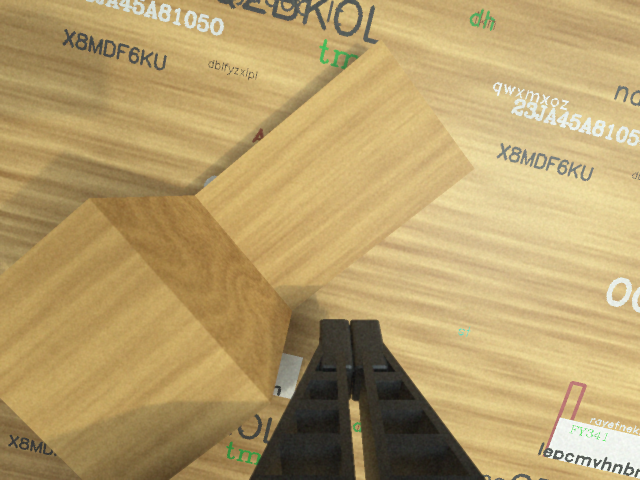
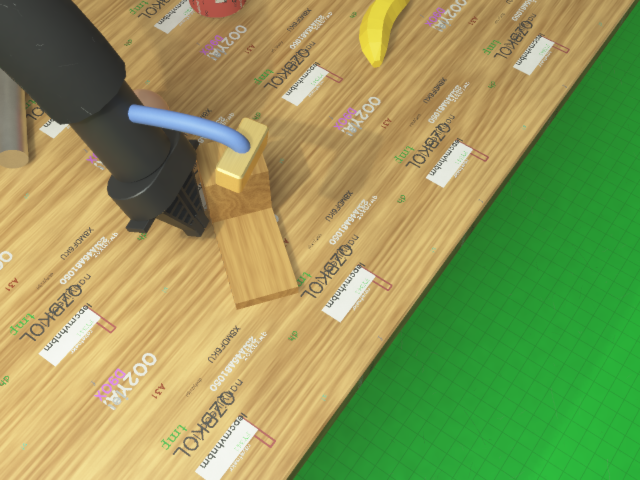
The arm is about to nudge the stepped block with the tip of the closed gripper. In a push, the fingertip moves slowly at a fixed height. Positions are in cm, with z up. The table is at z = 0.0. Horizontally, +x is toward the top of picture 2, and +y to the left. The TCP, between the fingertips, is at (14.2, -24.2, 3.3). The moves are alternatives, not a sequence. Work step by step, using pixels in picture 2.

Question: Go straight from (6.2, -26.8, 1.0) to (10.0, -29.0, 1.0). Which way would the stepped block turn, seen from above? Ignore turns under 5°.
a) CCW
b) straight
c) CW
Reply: Center of mass: (239, 200)
Path: (223, 320) to (251, 281)
Looking along the push, its line passes 4.9 cm right of the center of mass.
Pushing on the right turns it counterclockwise.
Answer: a

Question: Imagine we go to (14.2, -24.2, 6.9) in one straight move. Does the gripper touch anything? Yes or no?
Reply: Path of the gripper's tip: (198, 228) to (193, 206)
Height above the table: 3.3 cm to 6.9 cm
Nothing is in the way.
Answer: No

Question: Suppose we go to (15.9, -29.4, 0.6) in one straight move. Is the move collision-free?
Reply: Path of the gripper's tip: (198, 228) to (258, 227)
Height above the table: 3.3 cm to 0.6 cm
After 0.7 cm, a finger hits the stepped block at (206, 193).
Answer: No.
